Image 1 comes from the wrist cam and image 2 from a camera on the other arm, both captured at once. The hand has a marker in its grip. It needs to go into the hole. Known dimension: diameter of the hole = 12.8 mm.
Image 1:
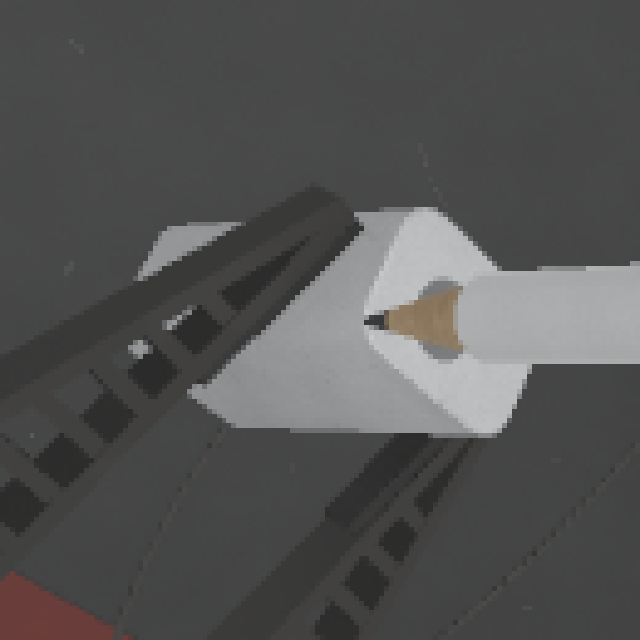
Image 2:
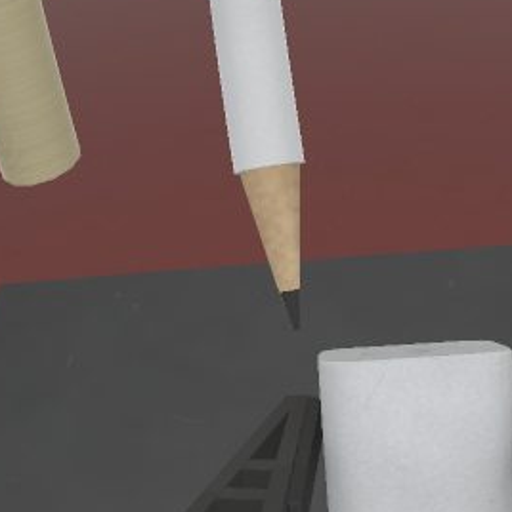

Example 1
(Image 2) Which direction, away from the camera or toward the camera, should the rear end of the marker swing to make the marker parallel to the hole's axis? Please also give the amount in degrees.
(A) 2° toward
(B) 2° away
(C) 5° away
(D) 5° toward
C
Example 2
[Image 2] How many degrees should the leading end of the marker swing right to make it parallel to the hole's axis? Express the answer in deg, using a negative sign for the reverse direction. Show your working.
Leading end at (296, 329)
50 mm back along its center line: (250, 37)
If it were straight, that would be at (284, 39)
The difference has a component of 32.1 px left
At about 5.85 px/mm, that's 32.1 / 5.85 = 5.5 mm
Its rear end leans asin(5.5 / 50) = 6° that way, so its leading end points right
=> -6
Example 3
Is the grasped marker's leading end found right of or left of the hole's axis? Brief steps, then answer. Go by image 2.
Leading end at (296, 329), hole at (395, 352)
Gap along the axis ≈ 6.1 mm
Pushed straight in, it lands at (298, 365)
Its miss has a component of 97.4 px left
Scale that way ≈ 5.66 px/mm
Offset = 97.4 / 5.66 = 17.2 mm
=> left
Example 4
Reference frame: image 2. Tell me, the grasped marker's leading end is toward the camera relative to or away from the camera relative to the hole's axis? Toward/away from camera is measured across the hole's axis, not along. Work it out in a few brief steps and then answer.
Image 2: leading end at (296, 329), hole at (395, 352)
Image 1: leading end at (367, 321), hole at (444, 319)
Let g be the gap along the axis, d the offset away from image 2's camera, and s the offset to the right in image 2
s ≈ -17.2 mm
In image 2 it looks 4.6 mm out along the axis: 0.99 g + 0.11 d + 0.01 s = 4.6
In image 1 it looks 0.0 mm across the axis (down is positive): -0.81 d + 0.59 s = 0.0
Solving: g = 6.2 mm, d = -12.5 mm
=> toward
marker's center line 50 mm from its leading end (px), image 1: (609, 315)
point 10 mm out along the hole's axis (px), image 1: (492, 318)
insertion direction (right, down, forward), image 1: [-0.81, -0.03, 0.58]
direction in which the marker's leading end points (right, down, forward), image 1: [-0.73, -0.04, 0.69]
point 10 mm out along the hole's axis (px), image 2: (392, 298)
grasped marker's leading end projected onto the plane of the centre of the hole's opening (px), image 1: (337, 321)
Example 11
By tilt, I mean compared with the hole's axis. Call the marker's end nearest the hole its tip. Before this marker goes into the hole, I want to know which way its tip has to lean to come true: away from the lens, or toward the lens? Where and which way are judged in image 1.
Toward the lens
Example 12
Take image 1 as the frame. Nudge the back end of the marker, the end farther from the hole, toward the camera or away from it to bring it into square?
Away from it
